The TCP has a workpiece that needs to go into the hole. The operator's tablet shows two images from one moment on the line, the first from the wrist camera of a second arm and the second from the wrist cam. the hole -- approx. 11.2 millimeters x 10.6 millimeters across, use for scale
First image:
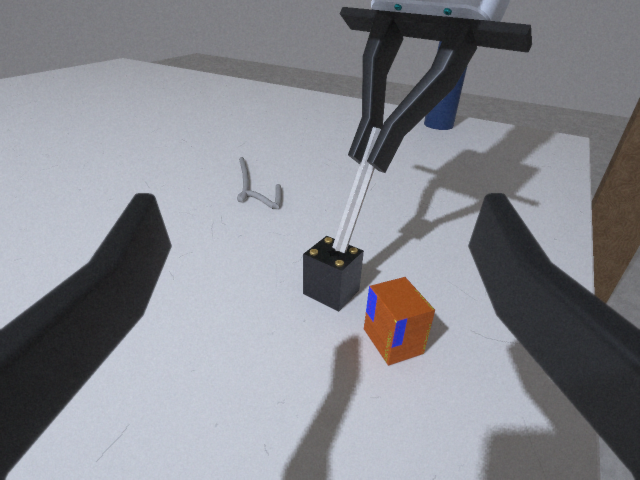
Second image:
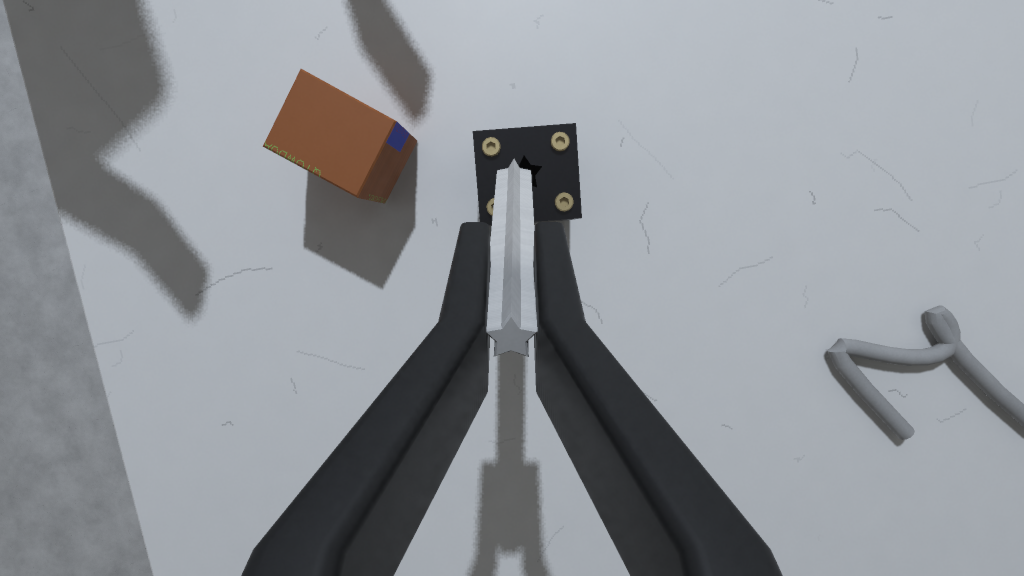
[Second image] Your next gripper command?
Tilt the workpiece's back end 25° toward the top of the picture, pivoting on its leading end. Roll it 4° anticlockwise, as seen from its back end. Shift the workpiece 3.6 mm to the right and 0.9 mm toward the top of the picture. Then slide it straight in.
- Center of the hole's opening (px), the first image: (334, 252)
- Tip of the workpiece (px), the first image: (339, 250)
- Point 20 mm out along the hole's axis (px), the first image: (335, 229)
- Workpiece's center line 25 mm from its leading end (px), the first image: (350, 217)
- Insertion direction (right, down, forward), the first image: [-0.03, 0.83, 0.56]
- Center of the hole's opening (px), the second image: (525, 173)
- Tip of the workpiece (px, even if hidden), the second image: (514, 175)
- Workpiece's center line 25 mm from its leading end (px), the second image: (513, 206)
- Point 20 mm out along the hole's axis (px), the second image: (527, 166)
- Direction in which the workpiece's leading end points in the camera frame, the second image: [0.01, -0.51, 0.86]
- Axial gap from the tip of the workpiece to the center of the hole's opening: 3.4 mm
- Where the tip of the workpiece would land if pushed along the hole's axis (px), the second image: (514, 176)
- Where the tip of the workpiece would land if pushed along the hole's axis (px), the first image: (339, 254)
